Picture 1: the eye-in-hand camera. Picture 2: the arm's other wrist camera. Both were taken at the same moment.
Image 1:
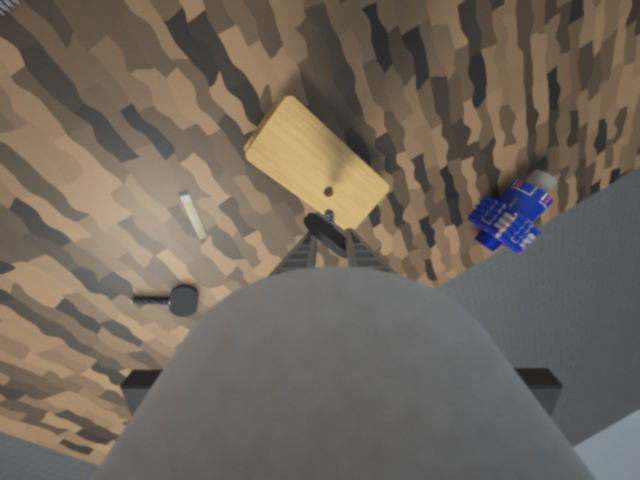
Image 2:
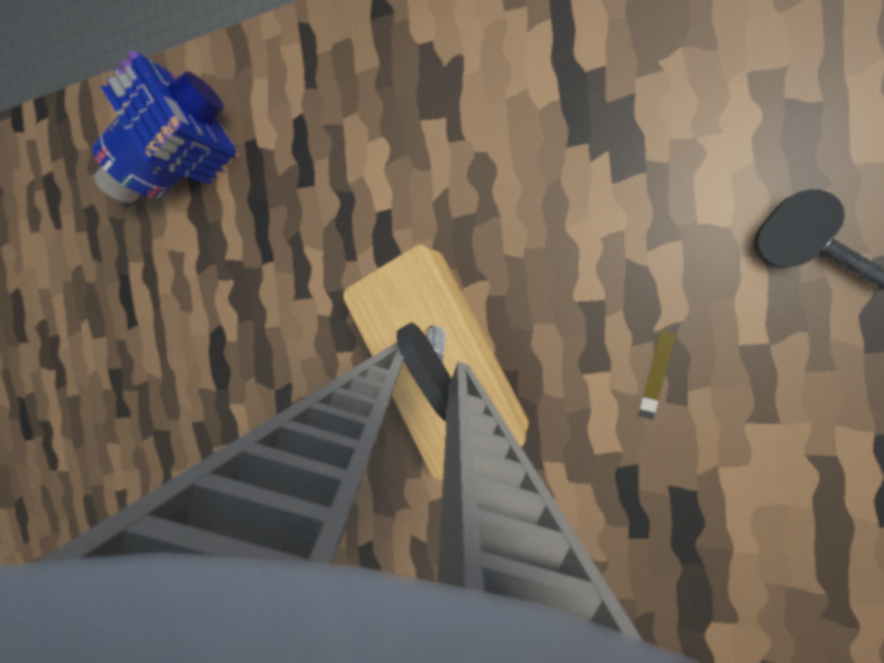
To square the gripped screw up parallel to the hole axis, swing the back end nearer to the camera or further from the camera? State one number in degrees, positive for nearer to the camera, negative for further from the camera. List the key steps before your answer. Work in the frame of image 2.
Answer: Tip at [436, 334]
50 mm back along its center line: [429, 381]
If it were straight, that would be at [392, 347]
The difference has a component of 23.3 px nearer to the camera
At about 3.01 px/mm, that's 23.3 / 3.01 = 7.7 mm
Its back end leans asin(7.7 / 50) = 9° that way, so its tip points further from the camera
So: -9
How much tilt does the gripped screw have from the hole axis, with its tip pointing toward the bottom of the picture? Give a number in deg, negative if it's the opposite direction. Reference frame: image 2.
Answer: -16
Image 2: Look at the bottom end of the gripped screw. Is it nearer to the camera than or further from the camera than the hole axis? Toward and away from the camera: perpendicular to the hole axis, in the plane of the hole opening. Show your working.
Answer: Image 2: tip at [436, 334], hole at [433, 334]
Image 1: tip at [328, 214], hole at [328, 191]
Let g be the gap along the axis, d the offset away from image 2's camera, and s the offset downward in image 2
s ≈ 0.6 mm
In image 2 it looks -1.4 mm out along the axis: 0.3 g + 0.96 d = -1.4
In image 1 it looks 12.0 mm out along the axis: 0.44 g + 0.03 d - 0.9 s = 12.0
Solving: g = 29.2 mm, d = -10.6 mm
So: nearer
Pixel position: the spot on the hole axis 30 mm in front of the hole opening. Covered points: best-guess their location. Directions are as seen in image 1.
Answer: [340, 205]
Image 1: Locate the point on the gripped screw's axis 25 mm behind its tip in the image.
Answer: [328, 225]
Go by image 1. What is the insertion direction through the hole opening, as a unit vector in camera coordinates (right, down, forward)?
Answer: [-0.26, -0.47, 0.84]
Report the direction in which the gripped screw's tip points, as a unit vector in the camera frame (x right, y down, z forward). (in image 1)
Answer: [0.03, -0.38, 0.92]
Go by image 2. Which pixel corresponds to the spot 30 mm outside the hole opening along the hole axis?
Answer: [413, 339]
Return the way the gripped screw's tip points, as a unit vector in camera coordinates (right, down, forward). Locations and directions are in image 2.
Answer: [0.03, -0.29, 0.96]
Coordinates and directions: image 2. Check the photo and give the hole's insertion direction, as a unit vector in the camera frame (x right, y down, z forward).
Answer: [0.26, -0.08, 0.96]
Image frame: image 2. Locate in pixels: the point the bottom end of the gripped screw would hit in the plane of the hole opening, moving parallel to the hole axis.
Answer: [452, 329]
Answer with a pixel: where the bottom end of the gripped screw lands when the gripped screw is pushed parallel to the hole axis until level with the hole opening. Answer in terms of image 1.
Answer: [318, 199]
